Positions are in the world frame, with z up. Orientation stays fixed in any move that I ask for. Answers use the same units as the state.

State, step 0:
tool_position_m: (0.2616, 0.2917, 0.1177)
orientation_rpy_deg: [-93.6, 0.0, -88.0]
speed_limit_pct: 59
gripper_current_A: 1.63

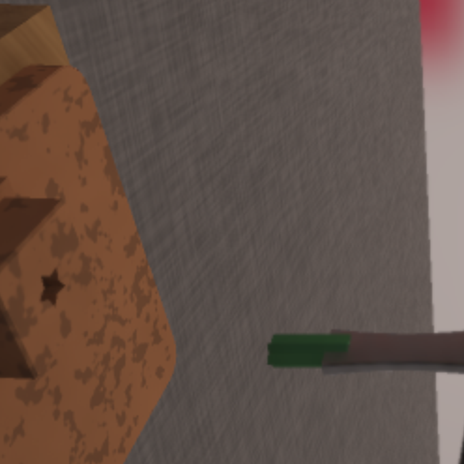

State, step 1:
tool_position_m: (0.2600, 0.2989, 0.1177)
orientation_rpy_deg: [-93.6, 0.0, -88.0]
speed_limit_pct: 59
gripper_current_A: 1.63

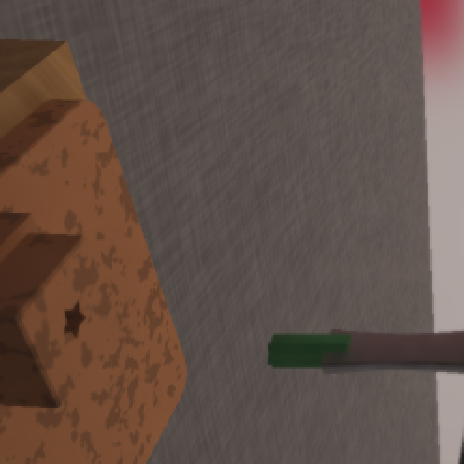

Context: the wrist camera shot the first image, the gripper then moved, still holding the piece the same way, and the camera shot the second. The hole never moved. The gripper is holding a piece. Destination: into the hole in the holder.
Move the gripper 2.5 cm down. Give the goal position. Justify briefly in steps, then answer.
Now at (0.2600, 0.2989, 0.1177)
Move by (0.0000, 0.0000, -0.0250)
x: 0.2600 + 0.0000 = 0.2600
y: 0.2989 + 0.0000 = 0.2989
z: 0.1177 - 0.0250 = 0.0927
So: (0.2600, 0.2989, 0.0927)
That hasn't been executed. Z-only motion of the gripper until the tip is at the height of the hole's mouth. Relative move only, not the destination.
(0.0000, 0.0000, -0.0300)
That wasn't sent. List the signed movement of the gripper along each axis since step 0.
(-0.0016, 0.0072, 0.0000)
